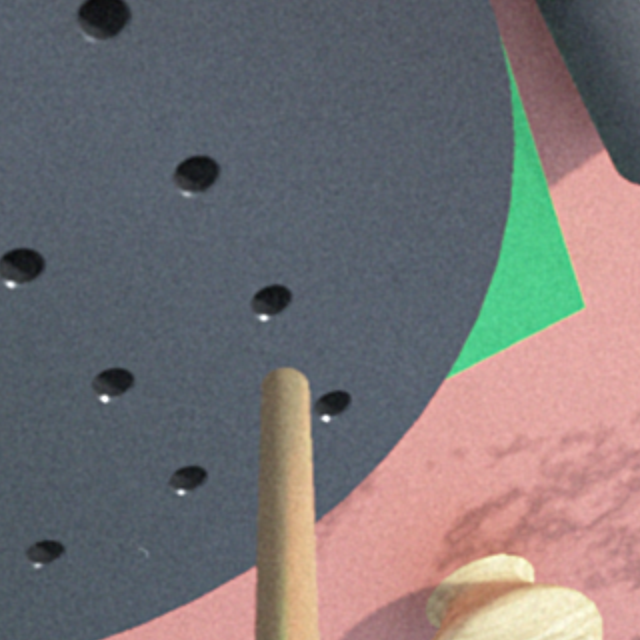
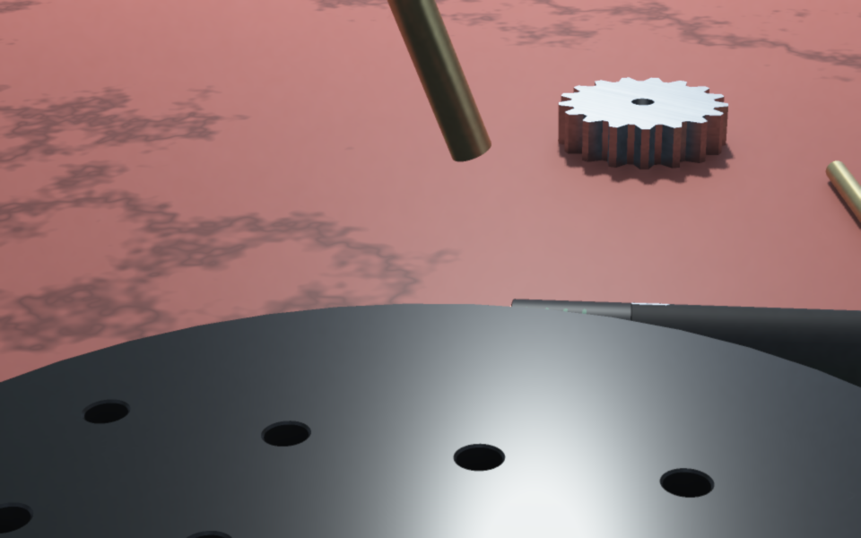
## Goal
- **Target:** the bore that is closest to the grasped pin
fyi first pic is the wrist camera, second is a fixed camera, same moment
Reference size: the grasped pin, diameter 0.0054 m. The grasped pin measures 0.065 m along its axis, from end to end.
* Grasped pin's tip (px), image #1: (284, 388)
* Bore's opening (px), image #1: (196, 175)
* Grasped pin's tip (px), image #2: (471, 150)
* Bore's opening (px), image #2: (479, 457)
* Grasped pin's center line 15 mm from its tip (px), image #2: (429, 46)
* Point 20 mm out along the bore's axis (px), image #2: (477, 330)
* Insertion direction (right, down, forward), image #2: [0.03, 0.91, 0.41]
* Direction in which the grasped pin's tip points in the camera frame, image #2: [0.36, 0.81, 0.46]
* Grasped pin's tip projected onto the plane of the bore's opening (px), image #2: (476, 455)
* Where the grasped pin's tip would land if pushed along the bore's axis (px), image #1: (196, 172)
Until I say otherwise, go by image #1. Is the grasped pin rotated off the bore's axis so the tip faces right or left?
Right
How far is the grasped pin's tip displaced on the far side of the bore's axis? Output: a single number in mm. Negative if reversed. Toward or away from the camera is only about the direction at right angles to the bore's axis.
-0.5
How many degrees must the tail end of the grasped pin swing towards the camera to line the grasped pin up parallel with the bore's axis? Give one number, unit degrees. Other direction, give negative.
-16
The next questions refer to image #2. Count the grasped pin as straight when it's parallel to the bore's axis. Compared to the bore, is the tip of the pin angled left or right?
Right.
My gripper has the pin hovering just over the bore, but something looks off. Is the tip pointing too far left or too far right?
Too far right.
